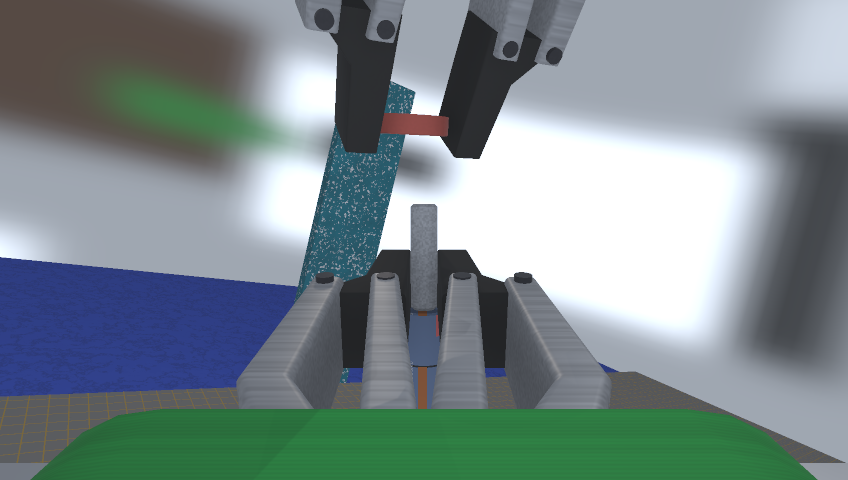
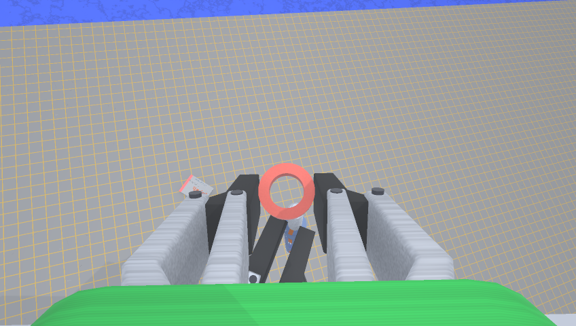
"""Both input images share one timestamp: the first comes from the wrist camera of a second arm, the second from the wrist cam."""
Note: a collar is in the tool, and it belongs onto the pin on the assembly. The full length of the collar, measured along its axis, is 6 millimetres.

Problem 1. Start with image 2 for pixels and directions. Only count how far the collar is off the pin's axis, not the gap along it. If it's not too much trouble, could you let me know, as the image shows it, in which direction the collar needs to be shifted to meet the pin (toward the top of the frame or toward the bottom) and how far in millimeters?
Toward the bottom of the frame, 3 mm
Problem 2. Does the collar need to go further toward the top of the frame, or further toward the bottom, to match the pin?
Further toward the bottom
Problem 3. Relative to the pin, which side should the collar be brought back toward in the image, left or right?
Right
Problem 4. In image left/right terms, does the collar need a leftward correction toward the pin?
No
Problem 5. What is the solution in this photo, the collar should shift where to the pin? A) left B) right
B
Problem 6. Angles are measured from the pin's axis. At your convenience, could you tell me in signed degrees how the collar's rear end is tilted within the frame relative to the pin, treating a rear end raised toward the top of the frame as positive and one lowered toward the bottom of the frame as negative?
-8°
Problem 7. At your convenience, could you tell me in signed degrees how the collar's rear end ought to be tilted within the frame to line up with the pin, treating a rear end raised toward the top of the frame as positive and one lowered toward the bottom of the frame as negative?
+8°
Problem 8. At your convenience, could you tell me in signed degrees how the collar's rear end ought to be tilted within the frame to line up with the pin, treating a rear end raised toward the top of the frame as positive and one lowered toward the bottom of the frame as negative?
+8°
